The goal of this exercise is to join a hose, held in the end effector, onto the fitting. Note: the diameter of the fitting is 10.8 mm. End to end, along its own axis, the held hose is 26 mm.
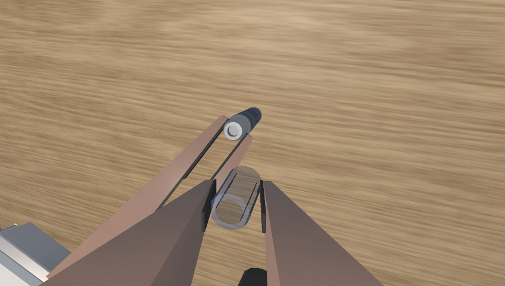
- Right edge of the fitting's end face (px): (242, 131)
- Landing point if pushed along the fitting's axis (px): (245, 179)
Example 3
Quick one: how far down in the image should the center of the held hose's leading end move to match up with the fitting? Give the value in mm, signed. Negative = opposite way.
-23
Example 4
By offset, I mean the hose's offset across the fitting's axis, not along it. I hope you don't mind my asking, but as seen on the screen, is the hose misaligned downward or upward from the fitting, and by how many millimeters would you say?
Downward, 23 mm
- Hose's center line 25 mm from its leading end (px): (230, 210)
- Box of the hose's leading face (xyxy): [227, 165, 262, 197]
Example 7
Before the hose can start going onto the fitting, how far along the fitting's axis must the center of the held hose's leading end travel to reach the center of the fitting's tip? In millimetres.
Hard to tell when looking along the axis: roughly 0 to 8 mm. A look from the side would settle it.
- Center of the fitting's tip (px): (233, 131)
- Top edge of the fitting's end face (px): (232, 122)
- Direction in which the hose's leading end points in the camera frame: [0.21, -0.35, 0.91]
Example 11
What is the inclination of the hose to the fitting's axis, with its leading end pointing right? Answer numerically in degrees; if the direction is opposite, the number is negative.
+8
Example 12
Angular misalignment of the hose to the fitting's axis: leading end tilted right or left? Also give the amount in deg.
Right, 8°
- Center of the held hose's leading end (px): (244, 181)
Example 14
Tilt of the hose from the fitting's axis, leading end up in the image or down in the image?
Up
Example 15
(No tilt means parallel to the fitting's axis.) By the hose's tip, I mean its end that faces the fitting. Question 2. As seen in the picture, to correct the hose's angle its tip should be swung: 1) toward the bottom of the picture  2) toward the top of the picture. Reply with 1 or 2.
1
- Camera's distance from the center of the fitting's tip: 15.5 cm
